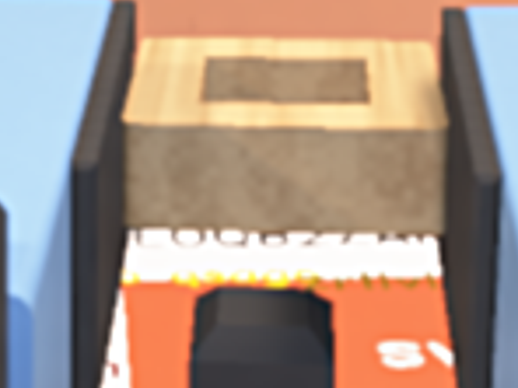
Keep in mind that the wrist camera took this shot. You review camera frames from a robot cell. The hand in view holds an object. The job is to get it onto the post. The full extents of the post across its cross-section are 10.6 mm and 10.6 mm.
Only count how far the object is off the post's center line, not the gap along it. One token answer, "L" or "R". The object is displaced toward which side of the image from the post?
R
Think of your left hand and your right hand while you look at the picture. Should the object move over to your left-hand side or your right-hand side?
It should move over to the left-hand side.
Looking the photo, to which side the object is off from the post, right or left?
Right
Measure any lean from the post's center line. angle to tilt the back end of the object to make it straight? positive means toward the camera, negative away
+3°
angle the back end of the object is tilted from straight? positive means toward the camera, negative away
-3°
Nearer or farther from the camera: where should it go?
nearer
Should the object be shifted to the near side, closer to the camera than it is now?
Yes
